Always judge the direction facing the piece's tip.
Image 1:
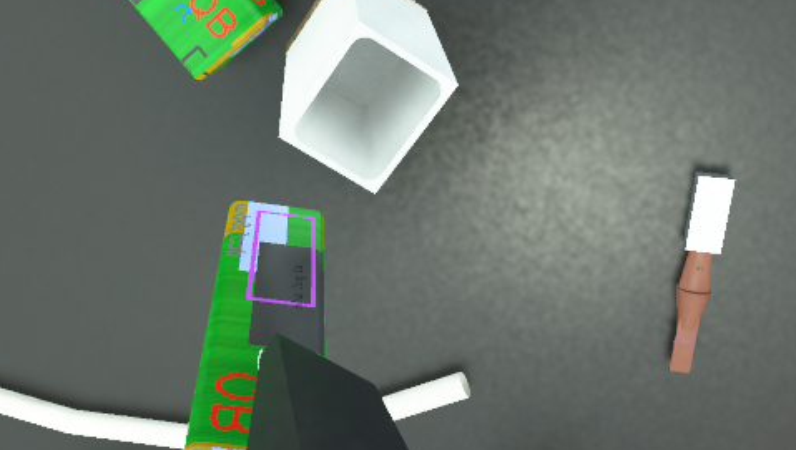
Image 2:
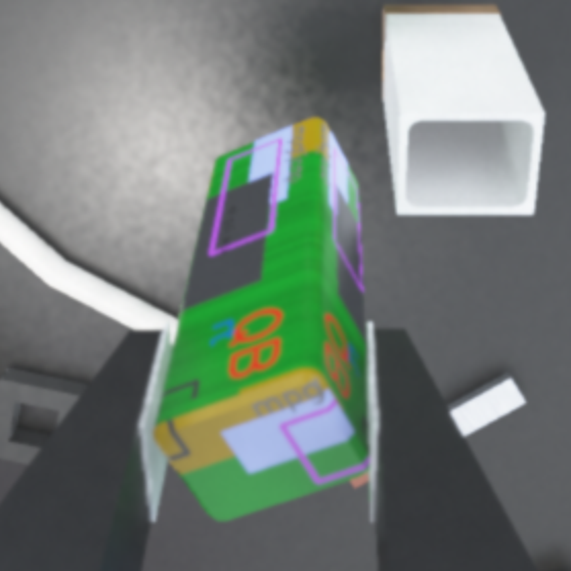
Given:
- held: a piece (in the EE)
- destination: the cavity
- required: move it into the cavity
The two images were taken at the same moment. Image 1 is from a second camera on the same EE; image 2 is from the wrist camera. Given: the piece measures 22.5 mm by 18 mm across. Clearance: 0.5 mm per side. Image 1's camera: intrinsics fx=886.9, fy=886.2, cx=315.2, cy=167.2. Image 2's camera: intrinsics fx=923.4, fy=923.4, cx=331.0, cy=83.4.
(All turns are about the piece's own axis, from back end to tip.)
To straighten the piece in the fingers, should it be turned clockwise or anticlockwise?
Anticlockwise

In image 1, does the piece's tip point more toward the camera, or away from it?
Away

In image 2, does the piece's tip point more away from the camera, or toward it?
Away
